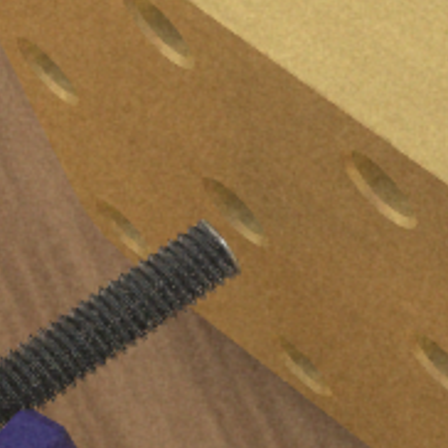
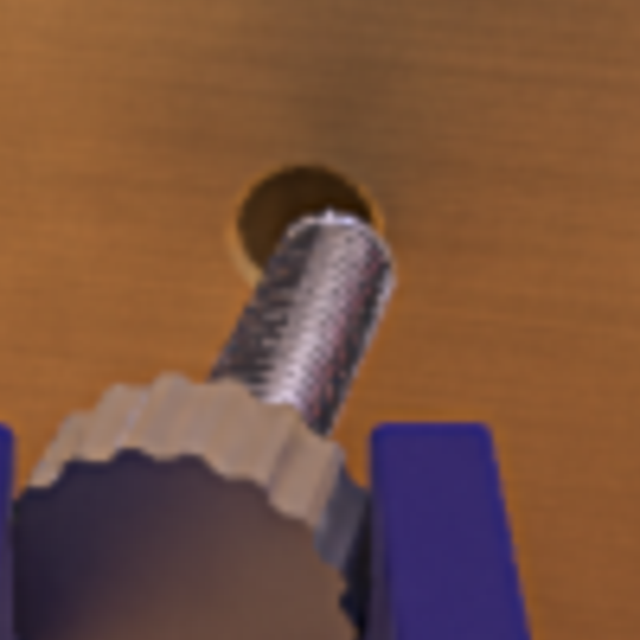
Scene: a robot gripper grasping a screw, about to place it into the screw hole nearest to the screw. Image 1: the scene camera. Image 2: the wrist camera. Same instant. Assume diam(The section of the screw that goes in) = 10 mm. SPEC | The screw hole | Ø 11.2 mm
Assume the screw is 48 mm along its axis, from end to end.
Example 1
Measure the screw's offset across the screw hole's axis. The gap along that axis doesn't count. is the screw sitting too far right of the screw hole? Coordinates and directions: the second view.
yes
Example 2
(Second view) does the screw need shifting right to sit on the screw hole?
no
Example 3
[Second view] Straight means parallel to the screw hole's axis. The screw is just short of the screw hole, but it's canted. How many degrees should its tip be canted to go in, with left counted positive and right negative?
+8°
